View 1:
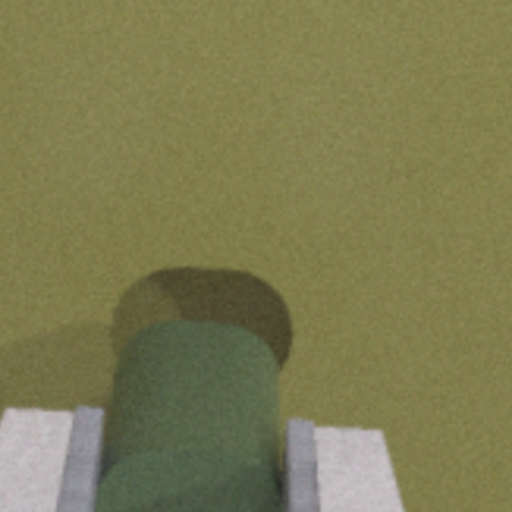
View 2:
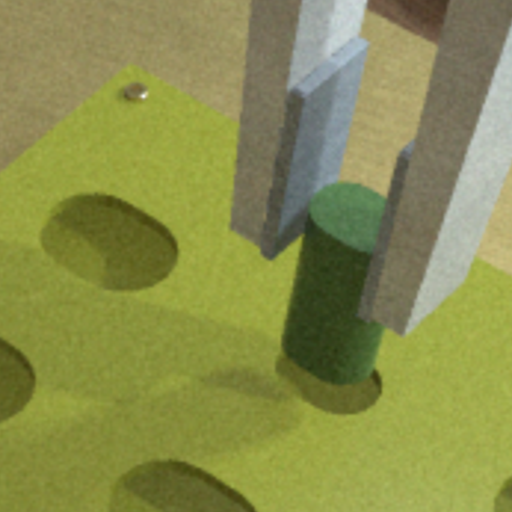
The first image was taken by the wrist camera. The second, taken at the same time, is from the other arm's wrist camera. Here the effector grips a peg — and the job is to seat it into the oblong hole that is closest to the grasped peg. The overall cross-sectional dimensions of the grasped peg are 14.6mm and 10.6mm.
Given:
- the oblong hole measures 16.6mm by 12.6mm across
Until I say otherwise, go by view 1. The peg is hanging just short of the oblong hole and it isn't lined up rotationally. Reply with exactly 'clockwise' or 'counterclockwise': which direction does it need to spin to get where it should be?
counterclockwise
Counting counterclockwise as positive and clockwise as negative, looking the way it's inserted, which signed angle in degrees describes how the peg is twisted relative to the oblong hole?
-2°
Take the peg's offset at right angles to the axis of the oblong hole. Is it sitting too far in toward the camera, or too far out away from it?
Too far out away from it
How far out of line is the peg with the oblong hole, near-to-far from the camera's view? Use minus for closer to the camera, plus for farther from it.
+1.6 mm
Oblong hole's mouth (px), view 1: [201, 333]
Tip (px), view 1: [196, 377]
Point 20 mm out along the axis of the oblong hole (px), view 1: [196, 419]
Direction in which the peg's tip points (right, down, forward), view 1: [0.01, -0.33, 0.94]
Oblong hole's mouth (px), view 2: [328, 375]
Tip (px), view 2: [328, 350]
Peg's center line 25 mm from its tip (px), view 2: [357, 231]
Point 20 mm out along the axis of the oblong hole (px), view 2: [350, 285]
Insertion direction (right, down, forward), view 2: [0.04, 0.56, 0.83]
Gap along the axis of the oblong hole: 0.0069 m
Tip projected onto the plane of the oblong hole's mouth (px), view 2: [320, 380]
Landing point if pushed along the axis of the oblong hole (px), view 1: [198, 349]
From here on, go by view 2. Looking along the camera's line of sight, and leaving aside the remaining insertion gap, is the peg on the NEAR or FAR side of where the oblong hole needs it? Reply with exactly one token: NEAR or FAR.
NEAR
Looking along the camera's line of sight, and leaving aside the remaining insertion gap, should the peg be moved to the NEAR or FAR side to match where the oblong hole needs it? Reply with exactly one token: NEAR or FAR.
FAR
